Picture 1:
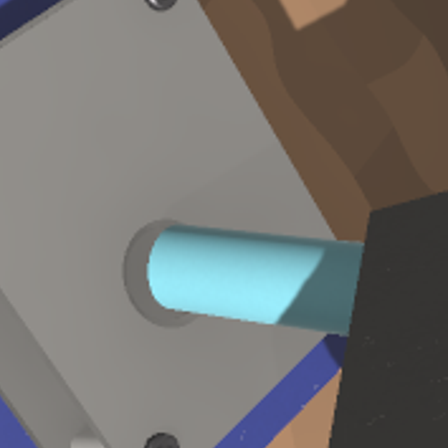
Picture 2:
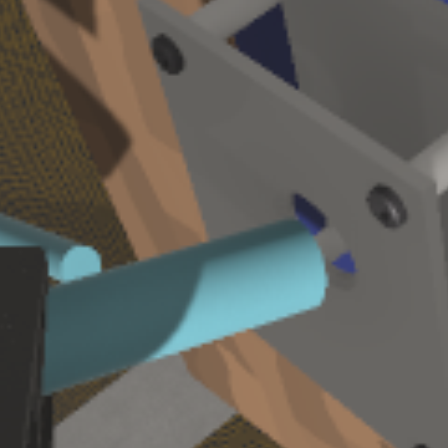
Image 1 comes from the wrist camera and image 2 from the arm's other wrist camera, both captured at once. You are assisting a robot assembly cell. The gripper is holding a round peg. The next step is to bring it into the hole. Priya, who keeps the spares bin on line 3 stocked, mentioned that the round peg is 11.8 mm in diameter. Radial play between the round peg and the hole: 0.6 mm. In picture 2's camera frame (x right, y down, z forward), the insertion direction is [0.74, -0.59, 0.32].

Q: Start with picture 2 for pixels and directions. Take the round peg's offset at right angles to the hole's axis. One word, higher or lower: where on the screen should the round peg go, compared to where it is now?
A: higher

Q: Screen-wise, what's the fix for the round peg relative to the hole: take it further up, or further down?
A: Take it further up on the screen.

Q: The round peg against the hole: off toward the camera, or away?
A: away

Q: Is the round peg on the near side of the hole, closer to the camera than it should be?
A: No

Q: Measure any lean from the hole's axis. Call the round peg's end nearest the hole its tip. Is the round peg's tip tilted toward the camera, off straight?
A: No.

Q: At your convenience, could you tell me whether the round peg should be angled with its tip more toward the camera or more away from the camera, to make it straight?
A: Toward

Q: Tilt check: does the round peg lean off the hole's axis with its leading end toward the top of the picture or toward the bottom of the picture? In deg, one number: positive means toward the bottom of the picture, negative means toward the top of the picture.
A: 18
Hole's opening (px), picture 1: [170, 273]
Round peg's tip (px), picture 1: [176, 266]
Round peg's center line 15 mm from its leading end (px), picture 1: [264, 277]
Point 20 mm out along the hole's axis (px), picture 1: [254, 260]
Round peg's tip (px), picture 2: [299, 263]
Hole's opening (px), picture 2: [315, 240]
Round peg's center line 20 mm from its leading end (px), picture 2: [160, 306]
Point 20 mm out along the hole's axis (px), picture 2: [194, 333]
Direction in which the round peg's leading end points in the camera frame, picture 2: [0.84, -0.28, 0.47]
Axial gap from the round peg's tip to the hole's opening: 3.2 mm
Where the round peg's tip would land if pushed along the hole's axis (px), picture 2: [318, 248]
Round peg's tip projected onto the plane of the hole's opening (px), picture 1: [163, 268]
